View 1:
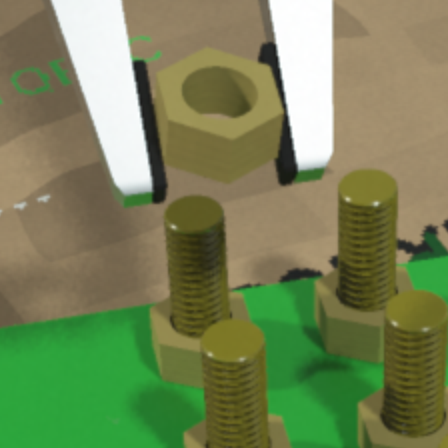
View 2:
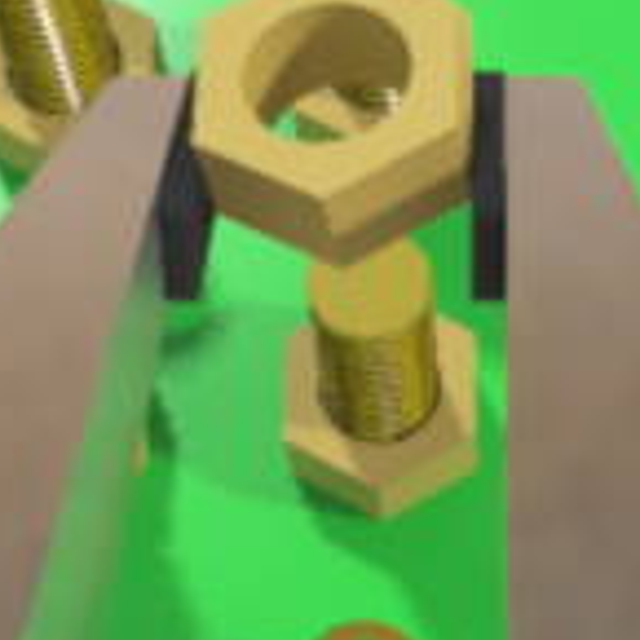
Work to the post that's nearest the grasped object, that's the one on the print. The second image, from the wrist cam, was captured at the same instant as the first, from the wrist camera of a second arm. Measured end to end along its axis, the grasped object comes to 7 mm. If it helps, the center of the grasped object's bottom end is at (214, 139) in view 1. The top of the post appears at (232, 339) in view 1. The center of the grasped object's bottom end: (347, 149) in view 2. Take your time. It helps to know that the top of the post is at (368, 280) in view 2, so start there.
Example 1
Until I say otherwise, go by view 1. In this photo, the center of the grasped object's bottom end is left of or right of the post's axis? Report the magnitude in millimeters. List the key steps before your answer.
Bottom at (214, 139), post at (232, 339)
Gap along the axis ≈ 26.0 mm
Pushed straight on, it lands at (224, 317)
Its miss has a component of 6.6 px left
Scale that way ≈ 8.24 px/mm
Offset = 6.6 / 8.24 = 0.8 mm
So: left, 0.8 mm
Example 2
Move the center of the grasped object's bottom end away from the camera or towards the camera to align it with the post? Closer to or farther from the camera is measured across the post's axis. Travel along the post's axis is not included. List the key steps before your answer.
View 1: bottom at (214, 139), post at (232, 339)
View 2: bottom at (347, 149), post at (368, 280)
Let g be the gap along the axis, d the offset away from view 1's camera, and s the offset to the right in view 1
s ≈ -0.8 mm
In view 1 it looks 22.1 mm out along the axis: 0.75 g + 0.66 d = 22.1
In view 2 it looks 6.7 mm out along the axis: 0.4 g - 0.88 d + 0.25 s = 6.7
Solving: g = 26.0 mm, d = 4.0 mm
So: towards
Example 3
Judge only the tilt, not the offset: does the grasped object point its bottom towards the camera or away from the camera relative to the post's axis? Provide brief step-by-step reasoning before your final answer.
Bottom at (214, 139)
10 mm back along its center line: (222, 69)
If it were straight, that would be at (210, 62)
The difference has a component of 6.2 px towards the camera
At about 5.39 px/mm, that's 6.2 / 5.39 = 1.2 mm
Its upper end leans asin(1.2 / 10) = 7° that way, so its bottom points away from the camera
So: away
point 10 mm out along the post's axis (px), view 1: (229, 274)
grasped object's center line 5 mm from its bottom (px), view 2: (332, 92)
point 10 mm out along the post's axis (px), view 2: (360, 210)
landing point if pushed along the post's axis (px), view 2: (369, 342)
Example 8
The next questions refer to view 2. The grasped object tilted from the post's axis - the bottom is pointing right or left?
right
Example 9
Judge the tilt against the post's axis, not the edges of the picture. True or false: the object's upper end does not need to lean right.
false
